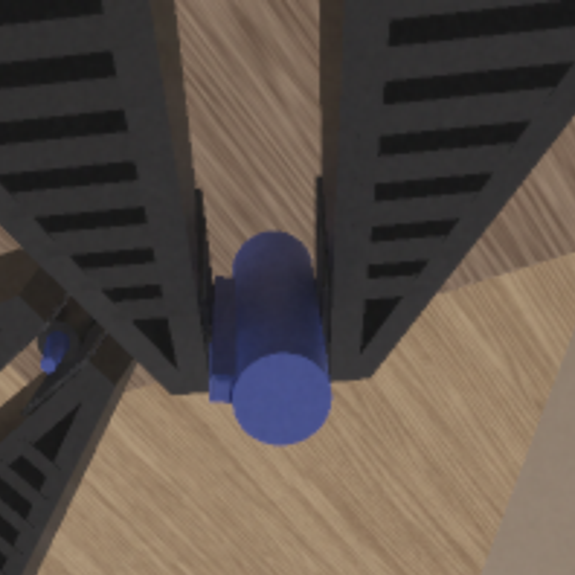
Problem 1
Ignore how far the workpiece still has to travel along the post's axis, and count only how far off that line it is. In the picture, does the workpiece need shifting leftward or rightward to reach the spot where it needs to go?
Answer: It needs shifting leftward.
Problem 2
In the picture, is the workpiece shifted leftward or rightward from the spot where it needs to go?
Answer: It's shifted rightward.
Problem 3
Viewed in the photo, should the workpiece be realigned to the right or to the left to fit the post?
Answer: Left
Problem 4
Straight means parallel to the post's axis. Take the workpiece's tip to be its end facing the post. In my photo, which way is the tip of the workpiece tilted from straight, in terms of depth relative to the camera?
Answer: Toward the camera
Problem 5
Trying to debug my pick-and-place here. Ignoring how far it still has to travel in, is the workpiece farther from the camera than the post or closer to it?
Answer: Closer
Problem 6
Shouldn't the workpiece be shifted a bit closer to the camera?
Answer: No
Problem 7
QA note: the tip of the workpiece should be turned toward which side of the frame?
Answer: Right
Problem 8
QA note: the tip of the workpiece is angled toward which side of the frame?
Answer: Left
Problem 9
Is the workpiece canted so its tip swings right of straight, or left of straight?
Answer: Left
